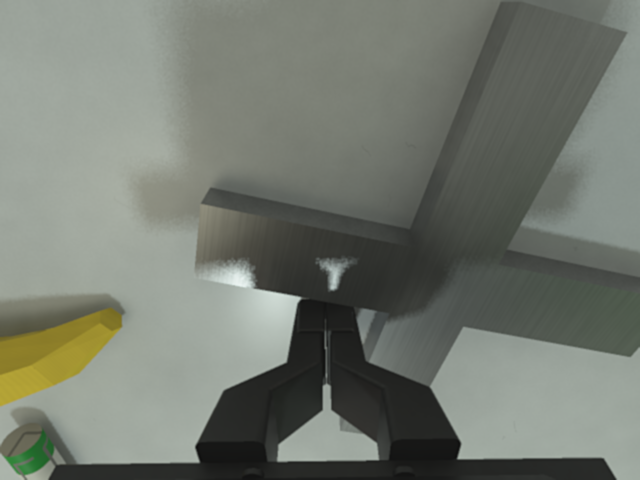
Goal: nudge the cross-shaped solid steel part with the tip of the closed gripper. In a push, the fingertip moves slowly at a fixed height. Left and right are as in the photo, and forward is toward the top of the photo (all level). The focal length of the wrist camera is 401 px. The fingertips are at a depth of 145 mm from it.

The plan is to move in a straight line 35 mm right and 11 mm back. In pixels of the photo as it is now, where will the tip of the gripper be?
(418, 348)

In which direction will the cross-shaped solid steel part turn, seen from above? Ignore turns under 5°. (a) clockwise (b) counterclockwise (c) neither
b

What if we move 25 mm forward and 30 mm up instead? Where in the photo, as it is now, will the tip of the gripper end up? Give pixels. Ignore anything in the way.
(327, 334)

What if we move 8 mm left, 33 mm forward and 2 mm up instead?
(301, 254)
